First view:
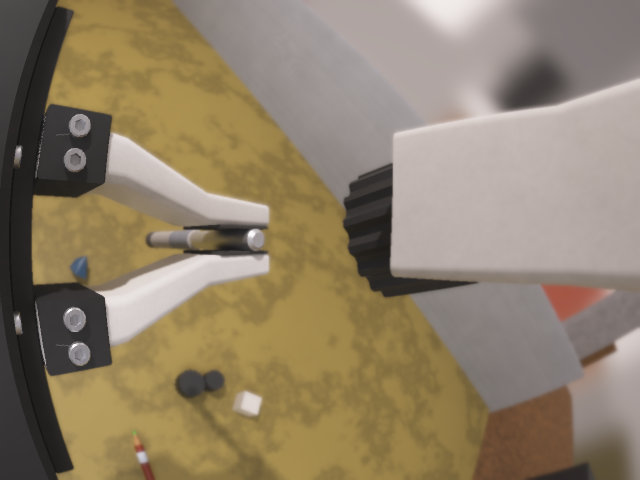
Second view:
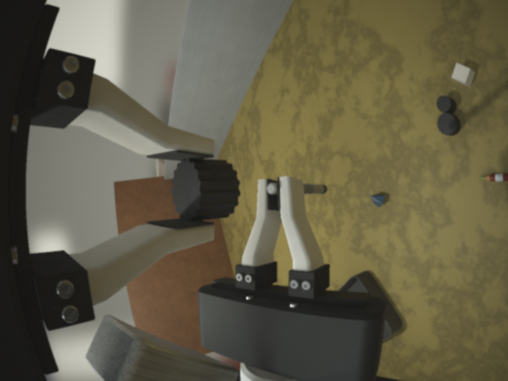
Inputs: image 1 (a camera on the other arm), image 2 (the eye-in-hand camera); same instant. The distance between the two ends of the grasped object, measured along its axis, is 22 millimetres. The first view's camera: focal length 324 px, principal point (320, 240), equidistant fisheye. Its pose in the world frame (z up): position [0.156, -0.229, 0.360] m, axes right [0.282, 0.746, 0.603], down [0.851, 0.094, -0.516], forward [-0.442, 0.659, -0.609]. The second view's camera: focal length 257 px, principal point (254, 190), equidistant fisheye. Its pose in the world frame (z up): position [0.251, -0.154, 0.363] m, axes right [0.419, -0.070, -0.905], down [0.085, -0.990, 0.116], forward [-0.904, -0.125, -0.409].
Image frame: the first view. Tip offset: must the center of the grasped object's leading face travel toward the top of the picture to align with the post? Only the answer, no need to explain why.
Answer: no

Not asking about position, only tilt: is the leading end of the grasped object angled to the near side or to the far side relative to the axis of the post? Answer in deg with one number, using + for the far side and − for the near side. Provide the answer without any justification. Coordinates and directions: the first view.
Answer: +1

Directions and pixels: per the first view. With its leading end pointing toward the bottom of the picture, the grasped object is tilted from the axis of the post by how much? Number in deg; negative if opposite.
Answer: +12

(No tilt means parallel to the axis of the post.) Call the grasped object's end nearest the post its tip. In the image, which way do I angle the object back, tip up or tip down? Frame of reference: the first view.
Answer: Tip up

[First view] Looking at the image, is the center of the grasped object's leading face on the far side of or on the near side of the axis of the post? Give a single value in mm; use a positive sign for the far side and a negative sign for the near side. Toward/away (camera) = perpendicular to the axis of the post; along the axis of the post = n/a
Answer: -0.4
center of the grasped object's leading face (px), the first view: (381, 234)
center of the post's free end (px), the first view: (258, 240)
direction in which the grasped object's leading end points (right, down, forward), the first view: [-0.74, 0.21, 0.64]
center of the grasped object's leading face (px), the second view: (222, 188)
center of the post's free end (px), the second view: (270, 188)
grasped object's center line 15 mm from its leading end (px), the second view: (196, 189)
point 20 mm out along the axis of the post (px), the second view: (253, 188)
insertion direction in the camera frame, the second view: [0.57, 0.00, 0.82]
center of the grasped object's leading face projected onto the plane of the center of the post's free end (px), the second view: (269, 189)
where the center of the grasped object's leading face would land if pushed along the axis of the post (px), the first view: (257, 236)

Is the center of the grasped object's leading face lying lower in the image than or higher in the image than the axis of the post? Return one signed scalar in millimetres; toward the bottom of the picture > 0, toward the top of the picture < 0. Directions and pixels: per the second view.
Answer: +0.6
